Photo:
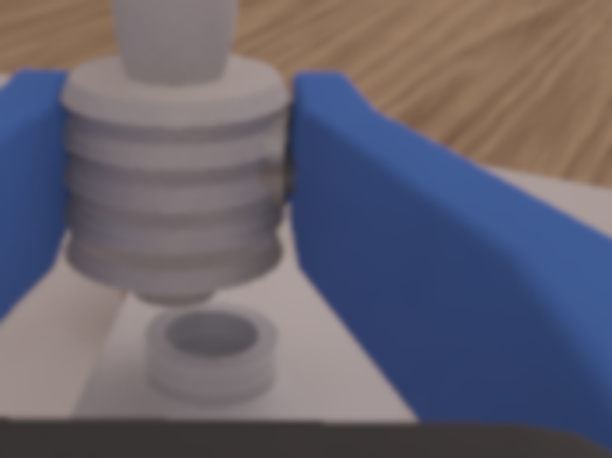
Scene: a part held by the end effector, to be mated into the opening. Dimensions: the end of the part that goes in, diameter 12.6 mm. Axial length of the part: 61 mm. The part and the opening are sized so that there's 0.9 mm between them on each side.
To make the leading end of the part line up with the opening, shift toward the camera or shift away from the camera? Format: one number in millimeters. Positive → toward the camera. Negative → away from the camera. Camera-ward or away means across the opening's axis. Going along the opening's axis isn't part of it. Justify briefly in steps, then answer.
Bottom at x=174, y=289, opening at x=211, y=333
Gap along the axis ≈ 10.6 mm
Pushed straight in, it lands at x=173, y=356
Its miss has a component of 23.4 px toward the camera
Scale that way ≈ 3.41 px/mm
Offset = 23.4 / 3.41 = 6.9 mm
Answer: -6.9

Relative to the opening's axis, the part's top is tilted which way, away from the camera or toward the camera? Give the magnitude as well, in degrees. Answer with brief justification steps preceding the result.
If it were straight, the part would be seen about 63° from end-on
It's seen about 65° from end-on
Its top leans 65 - 63 = 2° away from the camera, so its bottom points toward the camera
Answer: Away, 2°
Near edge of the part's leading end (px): x=173, y=307
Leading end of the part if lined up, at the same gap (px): x=213, y=268
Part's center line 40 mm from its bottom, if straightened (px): x=177, y=16
